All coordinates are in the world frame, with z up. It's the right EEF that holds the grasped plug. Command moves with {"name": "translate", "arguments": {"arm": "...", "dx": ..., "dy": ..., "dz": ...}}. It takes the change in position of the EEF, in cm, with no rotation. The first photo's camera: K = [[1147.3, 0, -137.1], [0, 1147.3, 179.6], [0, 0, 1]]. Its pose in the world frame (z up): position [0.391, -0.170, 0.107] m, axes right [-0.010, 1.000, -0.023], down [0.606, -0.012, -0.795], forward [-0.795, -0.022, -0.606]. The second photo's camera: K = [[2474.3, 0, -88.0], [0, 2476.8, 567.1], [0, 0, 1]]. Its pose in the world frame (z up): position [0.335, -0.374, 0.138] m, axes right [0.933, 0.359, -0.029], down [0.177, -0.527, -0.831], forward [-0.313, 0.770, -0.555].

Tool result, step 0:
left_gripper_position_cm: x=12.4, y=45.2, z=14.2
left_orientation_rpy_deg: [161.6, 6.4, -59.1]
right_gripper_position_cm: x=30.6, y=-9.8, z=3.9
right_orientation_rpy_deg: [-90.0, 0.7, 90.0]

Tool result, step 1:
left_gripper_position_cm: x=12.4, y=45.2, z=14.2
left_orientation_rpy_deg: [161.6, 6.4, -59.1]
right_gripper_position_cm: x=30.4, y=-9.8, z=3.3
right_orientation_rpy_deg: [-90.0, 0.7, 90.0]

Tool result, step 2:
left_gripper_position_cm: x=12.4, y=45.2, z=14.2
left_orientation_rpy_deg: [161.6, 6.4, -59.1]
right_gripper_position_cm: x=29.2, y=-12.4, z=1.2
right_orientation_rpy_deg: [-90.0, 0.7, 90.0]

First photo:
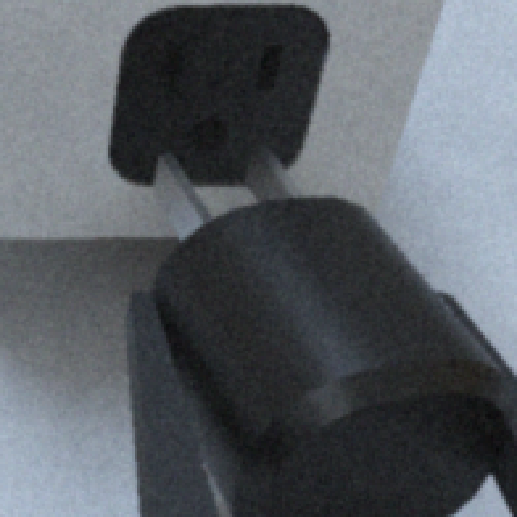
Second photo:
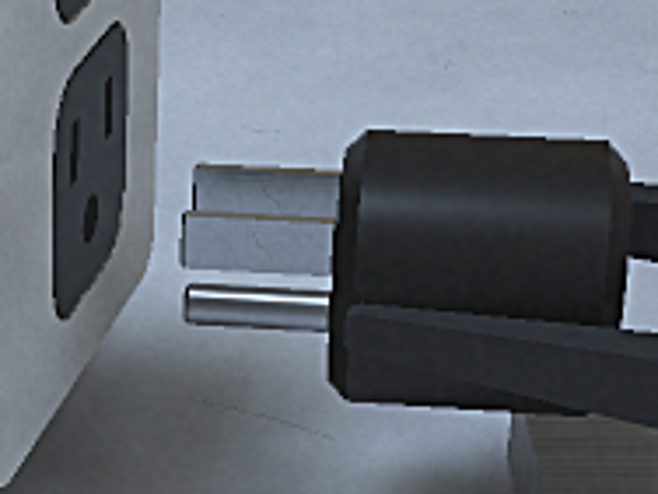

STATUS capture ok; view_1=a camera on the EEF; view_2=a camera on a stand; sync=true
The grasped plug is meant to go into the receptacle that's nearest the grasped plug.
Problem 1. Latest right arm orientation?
[-90.0, 0.7, 90.0]
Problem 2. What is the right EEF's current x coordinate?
29.2
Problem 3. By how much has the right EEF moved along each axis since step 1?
x=-1.2, y=-2.6, z=-2.1
